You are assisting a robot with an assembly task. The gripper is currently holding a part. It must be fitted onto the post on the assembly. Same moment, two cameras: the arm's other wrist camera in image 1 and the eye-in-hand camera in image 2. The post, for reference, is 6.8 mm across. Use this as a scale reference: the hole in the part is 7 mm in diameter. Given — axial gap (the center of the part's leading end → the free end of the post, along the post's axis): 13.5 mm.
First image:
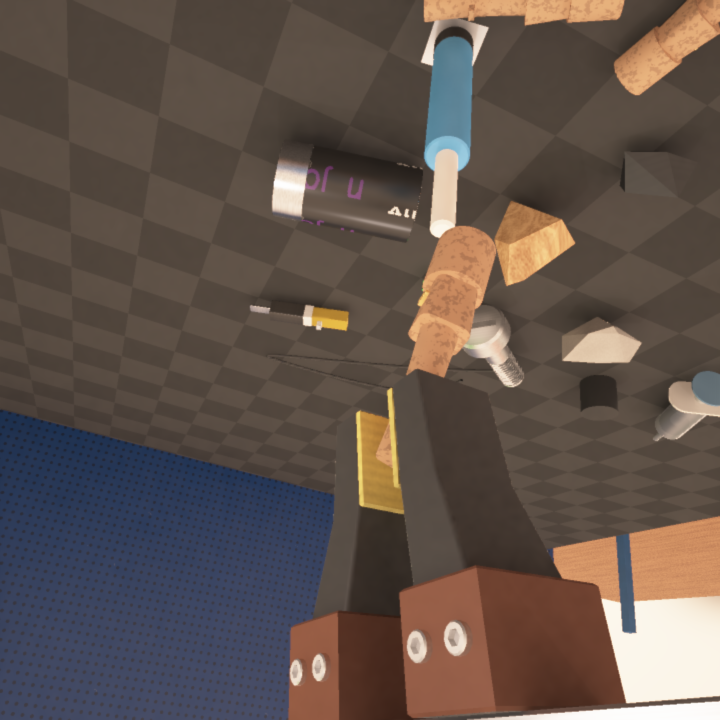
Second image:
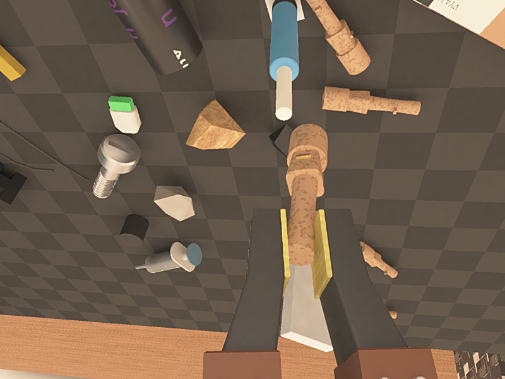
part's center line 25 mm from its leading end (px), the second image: [305, 177]

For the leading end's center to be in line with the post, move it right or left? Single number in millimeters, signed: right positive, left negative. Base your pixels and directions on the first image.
-6.6
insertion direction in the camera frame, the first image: [0.12, -0.83, 0.54]

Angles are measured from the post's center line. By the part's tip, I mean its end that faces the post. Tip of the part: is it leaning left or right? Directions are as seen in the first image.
Right.
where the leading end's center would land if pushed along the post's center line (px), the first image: [468, 210]
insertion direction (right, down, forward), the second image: [0.04, -0.76, 0.65]
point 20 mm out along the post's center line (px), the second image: [283, 148]
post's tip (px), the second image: [283, 115]
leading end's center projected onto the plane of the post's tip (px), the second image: [307, 117]
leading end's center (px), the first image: [467, 247]
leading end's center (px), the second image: [308, 139]
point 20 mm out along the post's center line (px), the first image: [438, 286]
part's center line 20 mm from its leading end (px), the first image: [447, 307]

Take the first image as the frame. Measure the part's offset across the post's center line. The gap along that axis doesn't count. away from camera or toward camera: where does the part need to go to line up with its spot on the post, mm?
away from camera, 7.6 mm

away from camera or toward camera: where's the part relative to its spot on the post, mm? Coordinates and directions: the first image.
toward camera, 7.6 mm
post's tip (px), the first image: [442, 231]

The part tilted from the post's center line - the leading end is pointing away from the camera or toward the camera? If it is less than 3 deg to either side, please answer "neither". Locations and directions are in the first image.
neither

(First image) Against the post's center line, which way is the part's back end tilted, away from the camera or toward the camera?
toward
